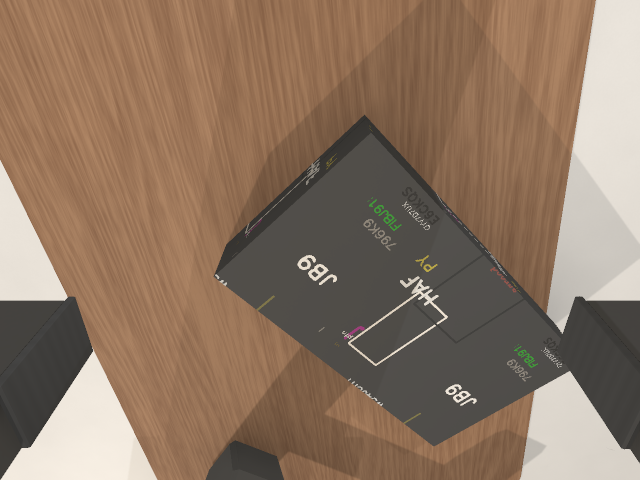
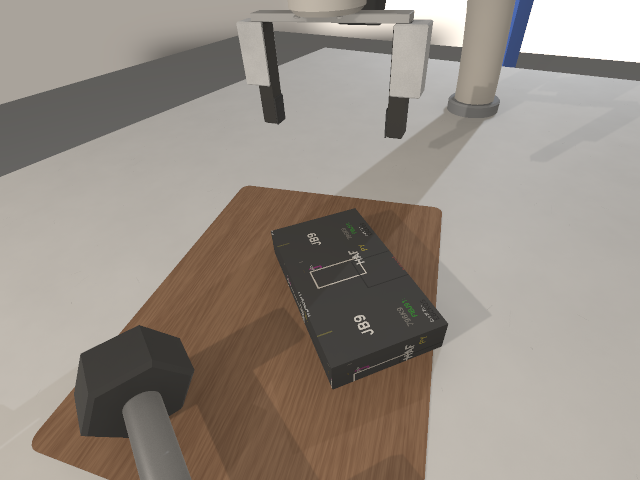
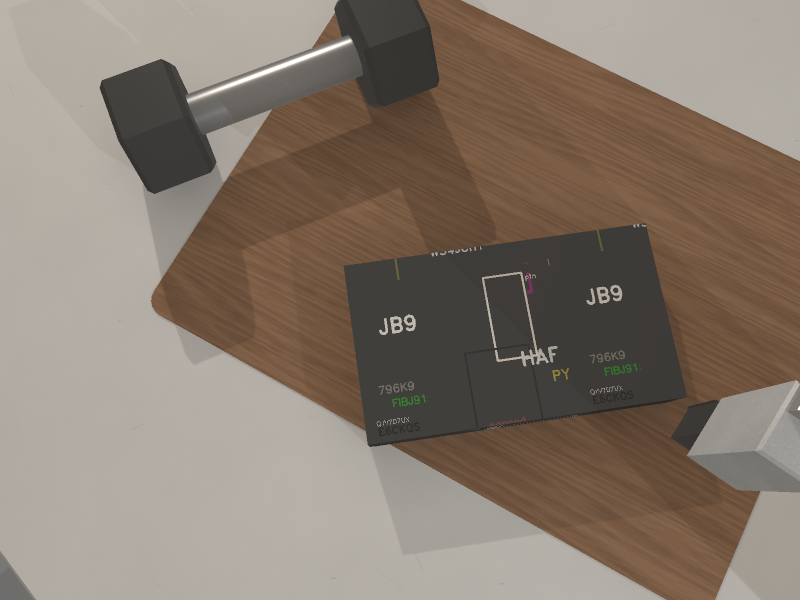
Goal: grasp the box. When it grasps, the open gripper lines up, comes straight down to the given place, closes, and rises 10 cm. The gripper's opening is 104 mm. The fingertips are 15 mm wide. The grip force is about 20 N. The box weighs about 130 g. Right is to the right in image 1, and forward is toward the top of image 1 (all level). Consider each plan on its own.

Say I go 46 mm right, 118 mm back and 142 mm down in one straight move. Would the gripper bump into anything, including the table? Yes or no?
Yes

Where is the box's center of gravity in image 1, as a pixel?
(404, 303)

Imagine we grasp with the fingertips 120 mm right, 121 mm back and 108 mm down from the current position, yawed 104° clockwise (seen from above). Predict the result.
It slips out as the fingers close.

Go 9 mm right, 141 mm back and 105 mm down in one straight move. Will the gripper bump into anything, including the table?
Yes.
